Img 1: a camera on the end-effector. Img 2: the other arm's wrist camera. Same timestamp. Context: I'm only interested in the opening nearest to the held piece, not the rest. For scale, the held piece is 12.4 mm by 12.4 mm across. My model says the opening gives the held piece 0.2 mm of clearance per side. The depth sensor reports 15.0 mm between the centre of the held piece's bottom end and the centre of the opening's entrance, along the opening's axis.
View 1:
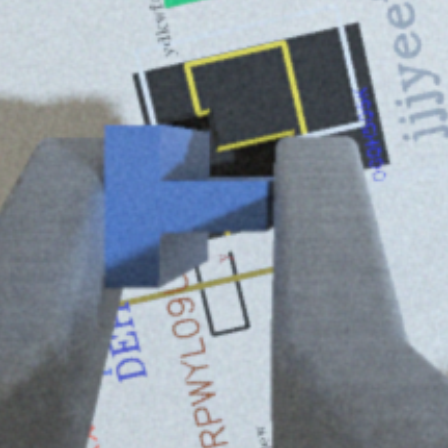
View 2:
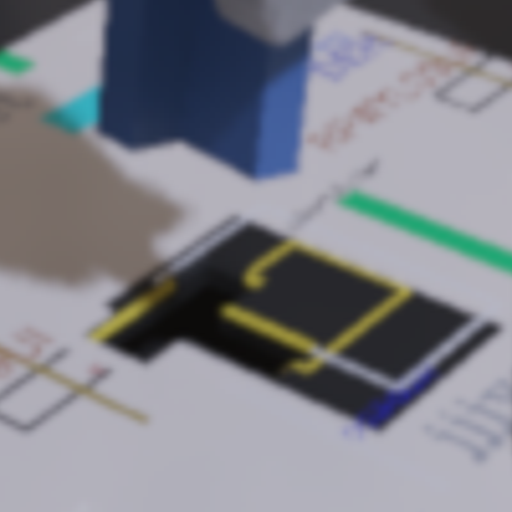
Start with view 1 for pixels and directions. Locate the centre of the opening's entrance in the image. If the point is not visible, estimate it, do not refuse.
(235,168)
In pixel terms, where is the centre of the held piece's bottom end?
(228,196)
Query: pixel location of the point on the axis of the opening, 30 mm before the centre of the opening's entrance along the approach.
(220,236)
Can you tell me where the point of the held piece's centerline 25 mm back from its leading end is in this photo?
(188,205)
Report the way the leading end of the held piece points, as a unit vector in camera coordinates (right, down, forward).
[0.06, 0.04, 1.00]
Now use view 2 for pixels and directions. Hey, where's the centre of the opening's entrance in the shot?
(220,325)
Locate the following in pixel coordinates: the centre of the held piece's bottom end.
(219,148)
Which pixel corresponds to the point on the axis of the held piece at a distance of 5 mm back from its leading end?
(226,80)
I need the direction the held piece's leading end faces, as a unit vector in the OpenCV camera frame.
[-0.10, 0.94, 0.34]
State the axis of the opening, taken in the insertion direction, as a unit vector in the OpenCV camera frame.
[-0.01, 0.86, 0.50]
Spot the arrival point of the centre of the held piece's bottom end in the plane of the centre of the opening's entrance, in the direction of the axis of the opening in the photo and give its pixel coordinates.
(221,324)
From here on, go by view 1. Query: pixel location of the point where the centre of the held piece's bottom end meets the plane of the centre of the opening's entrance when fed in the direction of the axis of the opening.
(235,167)
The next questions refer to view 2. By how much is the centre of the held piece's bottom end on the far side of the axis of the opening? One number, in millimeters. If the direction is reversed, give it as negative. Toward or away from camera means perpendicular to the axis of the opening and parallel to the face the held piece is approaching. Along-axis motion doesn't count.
0
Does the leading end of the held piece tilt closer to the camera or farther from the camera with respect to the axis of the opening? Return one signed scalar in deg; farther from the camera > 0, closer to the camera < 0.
-10.1
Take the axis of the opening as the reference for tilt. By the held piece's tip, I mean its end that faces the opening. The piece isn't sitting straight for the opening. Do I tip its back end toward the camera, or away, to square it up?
Toward
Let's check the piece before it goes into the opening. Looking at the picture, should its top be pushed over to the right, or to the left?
Left
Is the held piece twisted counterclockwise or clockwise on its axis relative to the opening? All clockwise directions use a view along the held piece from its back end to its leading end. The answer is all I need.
clockwise
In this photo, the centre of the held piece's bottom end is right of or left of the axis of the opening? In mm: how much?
0 mm
